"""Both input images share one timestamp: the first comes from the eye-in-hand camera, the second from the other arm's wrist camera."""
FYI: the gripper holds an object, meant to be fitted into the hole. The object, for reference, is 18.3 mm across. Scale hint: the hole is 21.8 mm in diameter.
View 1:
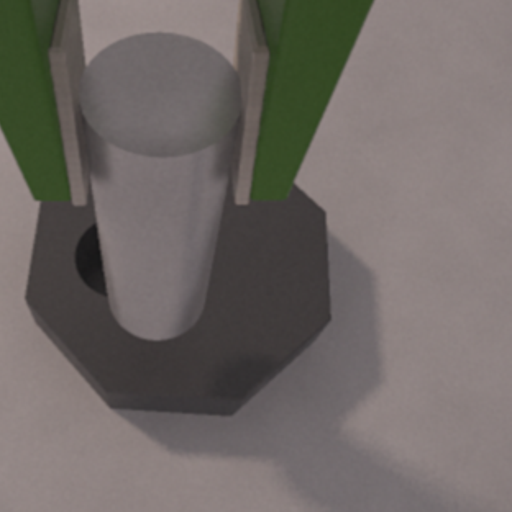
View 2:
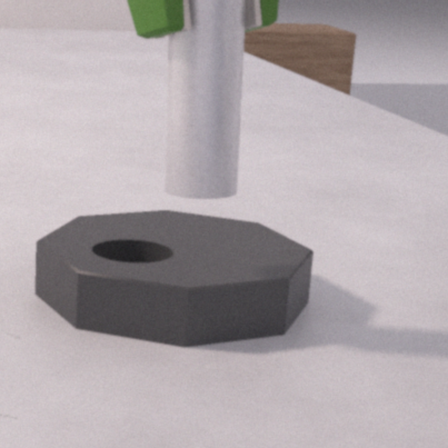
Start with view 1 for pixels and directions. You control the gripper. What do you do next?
Tilt the object's tail end 2° nearer to the camera, pivoting on its lower end. Shift the object 7.3 mm to the left and 19.3 mm further from the camera. Then slide it straight in.
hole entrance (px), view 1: (121, 256)
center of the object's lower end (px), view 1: (157, 295)
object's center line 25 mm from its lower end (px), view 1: (158, 223)
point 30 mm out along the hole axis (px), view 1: (116, 180)
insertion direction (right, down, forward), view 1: [-0.05, 0.36, 0.93]
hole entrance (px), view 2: (132, 250)
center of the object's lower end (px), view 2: (200, 191)
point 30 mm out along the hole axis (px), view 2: (138, 139)
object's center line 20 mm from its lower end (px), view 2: (203, 111)
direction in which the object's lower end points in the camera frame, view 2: [-0.02, 0.95, 0.31]
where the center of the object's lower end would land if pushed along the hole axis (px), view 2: (195, 268)
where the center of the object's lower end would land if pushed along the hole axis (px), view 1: (154, 332)
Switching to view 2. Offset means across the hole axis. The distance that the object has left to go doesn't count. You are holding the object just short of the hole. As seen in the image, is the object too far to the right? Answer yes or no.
Yes
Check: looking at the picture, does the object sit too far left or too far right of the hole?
Too far right
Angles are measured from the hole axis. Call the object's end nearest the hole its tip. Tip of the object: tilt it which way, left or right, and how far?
2° to the left
